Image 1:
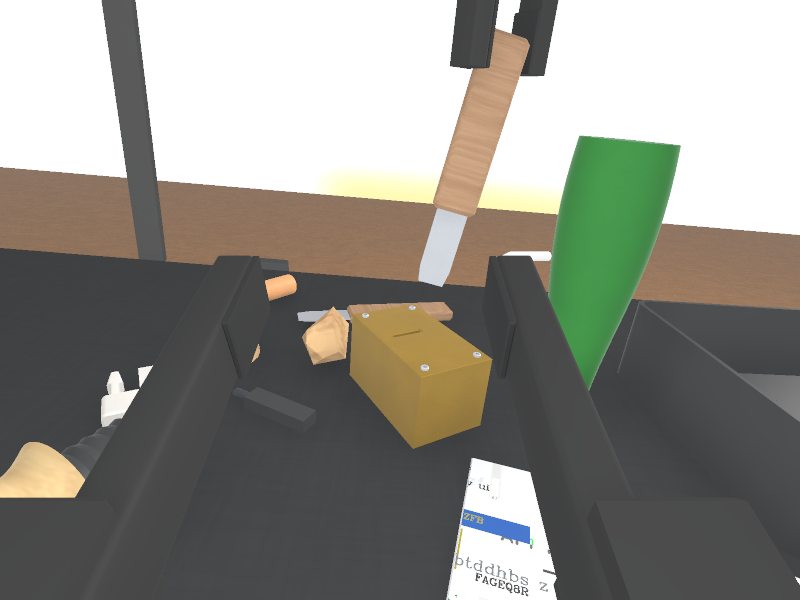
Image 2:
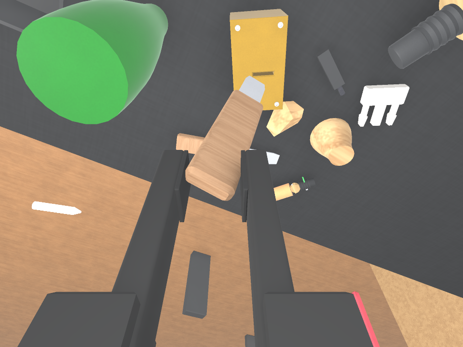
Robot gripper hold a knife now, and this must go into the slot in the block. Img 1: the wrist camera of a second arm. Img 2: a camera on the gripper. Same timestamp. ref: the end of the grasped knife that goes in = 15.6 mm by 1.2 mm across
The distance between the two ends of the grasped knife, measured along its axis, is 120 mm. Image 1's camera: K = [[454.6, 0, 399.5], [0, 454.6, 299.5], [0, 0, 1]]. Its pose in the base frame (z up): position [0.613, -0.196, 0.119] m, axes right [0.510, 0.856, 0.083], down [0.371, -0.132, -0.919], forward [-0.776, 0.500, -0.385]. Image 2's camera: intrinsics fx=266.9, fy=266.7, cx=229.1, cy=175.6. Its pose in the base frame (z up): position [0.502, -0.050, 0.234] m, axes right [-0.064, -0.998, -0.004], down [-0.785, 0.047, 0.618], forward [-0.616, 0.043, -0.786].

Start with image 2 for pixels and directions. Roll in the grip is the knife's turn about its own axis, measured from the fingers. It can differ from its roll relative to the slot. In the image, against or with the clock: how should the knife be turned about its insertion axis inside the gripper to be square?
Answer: against the clock
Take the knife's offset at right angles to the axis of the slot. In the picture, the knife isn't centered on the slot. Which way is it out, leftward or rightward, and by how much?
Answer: Leftward, 6.1 mm
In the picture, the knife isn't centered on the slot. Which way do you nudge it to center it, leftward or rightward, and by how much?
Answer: Rightward, 6.1 mm
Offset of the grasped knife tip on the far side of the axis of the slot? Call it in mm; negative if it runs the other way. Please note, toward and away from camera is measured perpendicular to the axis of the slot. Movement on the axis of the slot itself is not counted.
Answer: -7.0
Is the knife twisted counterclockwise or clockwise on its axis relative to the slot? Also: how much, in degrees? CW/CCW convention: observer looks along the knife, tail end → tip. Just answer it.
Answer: Clockwise, 30°
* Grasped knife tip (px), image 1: (430, 283)
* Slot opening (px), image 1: (407, 332)
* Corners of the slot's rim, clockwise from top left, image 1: (392, 334), (418, 329), (421, 331), (394, 336)
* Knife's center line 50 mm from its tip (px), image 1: (460, 187)
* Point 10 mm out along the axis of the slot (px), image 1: (408, 315)
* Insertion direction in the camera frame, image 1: [-0.08, 0.92, 0.38]
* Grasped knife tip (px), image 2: (256, 80)
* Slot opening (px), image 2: (263, 74)
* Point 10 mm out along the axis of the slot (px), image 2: (264, 78)
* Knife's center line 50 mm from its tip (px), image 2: (243, 110)
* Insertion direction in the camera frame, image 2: [0.00, -0.62, 0.79]
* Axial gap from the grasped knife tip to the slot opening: 29.4 mm
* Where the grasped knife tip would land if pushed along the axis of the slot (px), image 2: (254, 68)
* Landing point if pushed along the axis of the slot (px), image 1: (424, 334)
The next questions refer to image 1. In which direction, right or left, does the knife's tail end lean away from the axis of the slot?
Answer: Right
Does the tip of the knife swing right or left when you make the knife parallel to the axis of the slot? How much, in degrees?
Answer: Right, 11°
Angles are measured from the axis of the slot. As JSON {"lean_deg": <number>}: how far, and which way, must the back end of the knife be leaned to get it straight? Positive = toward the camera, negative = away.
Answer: {"lean_deg": 8}
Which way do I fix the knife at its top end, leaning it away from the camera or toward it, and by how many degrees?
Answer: Toward the camera, 8°
